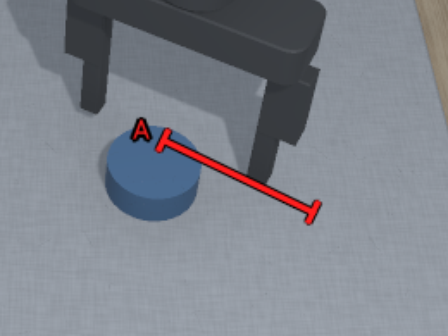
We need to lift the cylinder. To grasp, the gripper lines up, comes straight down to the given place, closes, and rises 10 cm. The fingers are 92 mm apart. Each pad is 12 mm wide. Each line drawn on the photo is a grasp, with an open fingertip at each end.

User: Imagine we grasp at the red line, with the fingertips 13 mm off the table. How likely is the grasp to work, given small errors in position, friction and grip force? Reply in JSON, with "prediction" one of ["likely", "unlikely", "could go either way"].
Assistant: {"prediction": "unlikely"}
